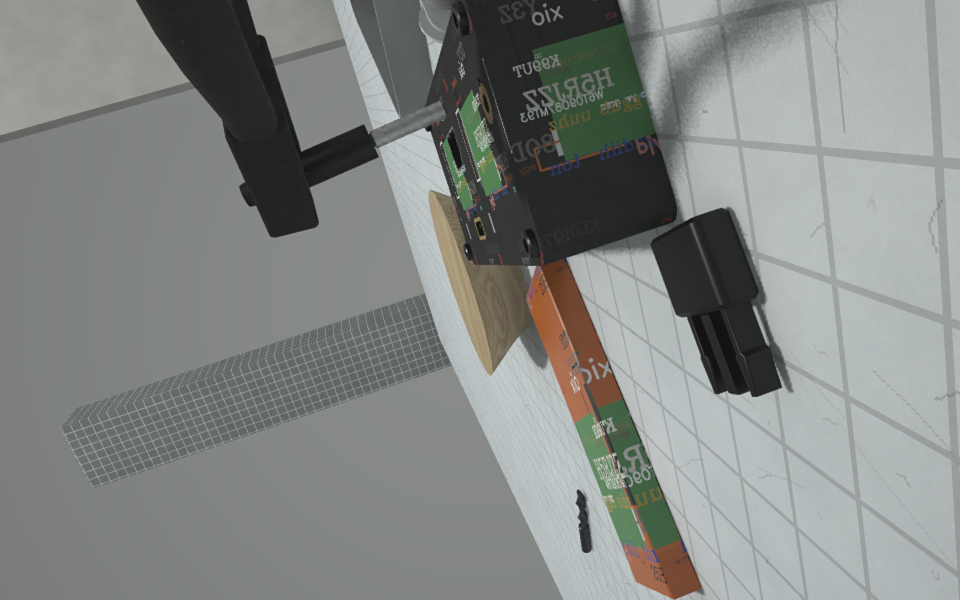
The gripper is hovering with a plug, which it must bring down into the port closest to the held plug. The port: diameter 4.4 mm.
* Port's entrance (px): (486, 103)
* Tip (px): (445, 108)
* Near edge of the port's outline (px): (488, 103)
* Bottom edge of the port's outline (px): (488, 113)
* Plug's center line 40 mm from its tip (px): (280, 180)
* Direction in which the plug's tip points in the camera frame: [0.91, -0.41, 0.04]
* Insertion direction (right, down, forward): [0.94, -0.31, 0.11]
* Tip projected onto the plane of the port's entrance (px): (485, 96)
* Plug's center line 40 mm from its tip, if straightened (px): (270, 160)
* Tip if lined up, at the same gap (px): (446, 115)
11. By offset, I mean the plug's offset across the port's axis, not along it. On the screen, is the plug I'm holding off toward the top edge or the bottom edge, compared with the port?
top
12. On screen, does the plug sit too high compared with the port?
Yes
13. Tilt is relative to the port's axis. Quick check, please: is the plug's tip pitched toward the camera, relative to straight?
Yes
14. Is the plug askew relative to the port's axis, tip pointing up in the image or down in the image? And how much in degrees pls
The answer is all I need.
Up, 7 degrees
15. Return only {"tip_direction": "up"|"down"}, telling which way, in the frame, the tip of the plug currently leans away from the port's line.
{"tip_direction": "up"}
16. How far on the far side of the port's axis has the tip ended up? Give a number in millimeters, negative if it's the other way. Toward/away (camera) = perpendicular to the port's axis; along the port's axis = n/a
-1.3
